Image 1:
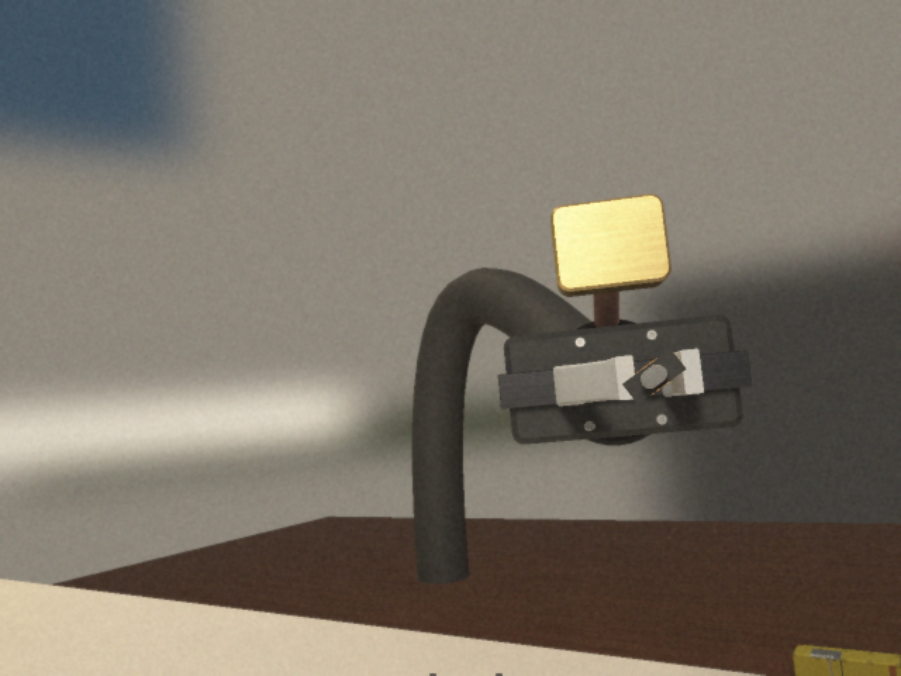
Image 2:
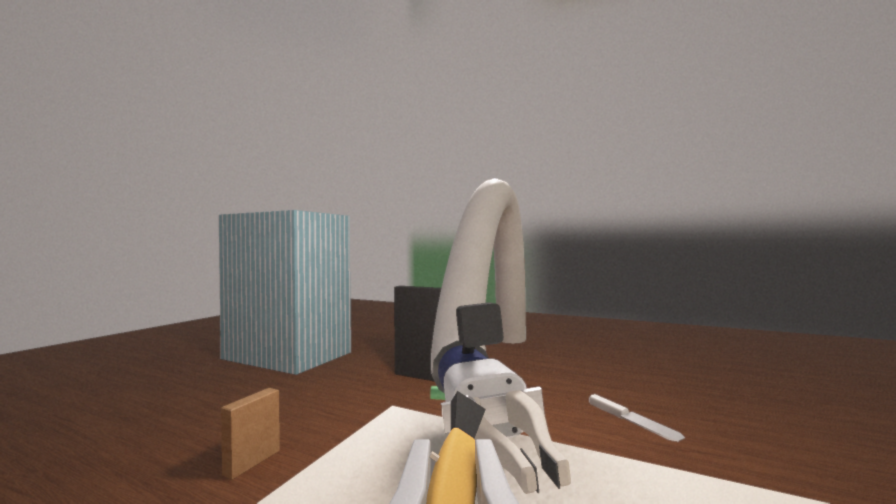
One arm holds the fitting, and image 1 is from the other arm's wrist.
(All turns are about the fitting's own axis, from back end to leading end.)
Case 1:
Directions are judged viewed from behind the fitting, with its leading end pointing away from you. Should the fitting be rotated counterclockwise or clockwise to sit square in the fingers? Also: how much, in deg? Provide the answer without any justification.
Counterclockwise, 31°
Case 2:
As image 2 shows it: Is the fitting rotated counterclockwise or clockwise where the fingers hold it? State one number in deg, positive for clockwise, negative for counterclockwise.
31
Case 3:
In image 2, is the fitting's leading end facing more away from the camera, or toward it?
Away
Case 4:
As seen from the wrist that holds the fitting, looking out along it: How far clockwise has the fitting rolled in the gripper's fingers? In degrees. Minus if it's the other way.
31
